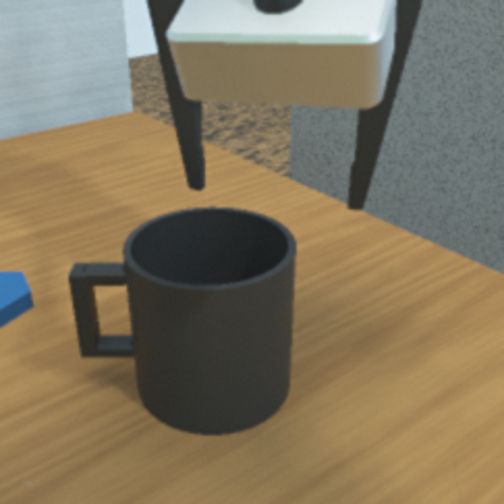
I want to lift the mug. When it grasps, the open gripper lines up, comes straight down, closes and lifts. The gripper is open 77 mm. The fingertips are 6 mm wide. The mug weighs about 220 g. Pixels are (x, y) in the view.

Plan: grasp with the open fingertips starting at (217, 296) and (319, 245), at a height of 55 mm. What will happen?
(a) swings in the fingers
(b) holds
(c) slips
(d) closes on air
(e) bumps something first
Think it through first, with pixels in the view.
Way in: clear.
The fingers overlap it by 29 mm from their tips.
Width at the pads: 4 mm
Once gripped, the pads press on it head-on.
Weight: about 220 g
Center of mass: (200, 326), 44 mm horizontally from the middle of where it's gripped
The pads can hold that.
Answer: b
